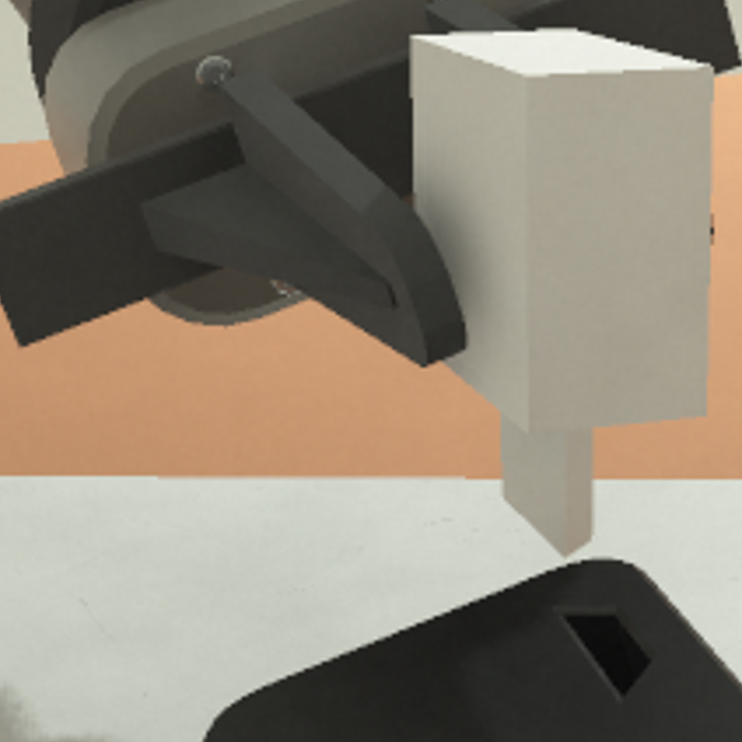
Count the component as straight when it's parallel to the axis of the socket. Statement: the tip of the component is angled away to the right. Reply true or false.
false
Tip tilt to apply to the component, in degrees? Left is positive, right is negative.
-17°
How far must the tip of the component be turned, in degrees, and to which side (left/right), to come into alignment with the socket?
17 degrees, right
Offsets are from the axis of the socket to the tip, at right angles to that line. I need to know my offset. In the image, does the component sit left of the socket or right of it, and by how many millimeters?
Left of it, 2.2 mm
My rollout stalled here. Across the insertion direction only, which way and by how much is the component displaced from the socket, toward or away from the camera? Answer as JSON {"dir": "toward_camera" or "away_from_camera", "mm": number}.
{"dir": "away_from_camera", "mm": 1.9}
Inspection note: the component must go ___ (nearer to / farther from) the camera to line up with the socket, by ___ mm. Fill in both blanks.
Nearer to, 1.9 mm
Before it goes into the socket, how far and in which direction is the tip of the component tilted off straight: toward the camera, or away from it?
5° toward the camera
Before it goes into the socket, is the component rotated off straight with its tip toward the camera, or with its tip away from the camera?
It's rotated with its tip toward the camera.
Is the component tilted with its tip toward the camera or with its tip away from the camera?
It's tilted 5° with its tip toward the camera.
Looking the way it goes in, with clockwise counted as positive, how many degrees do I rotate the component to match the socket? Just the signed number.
+4
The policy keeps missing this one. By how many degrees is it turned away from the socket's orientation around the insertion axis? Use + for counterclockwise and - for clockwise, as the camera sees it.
4°
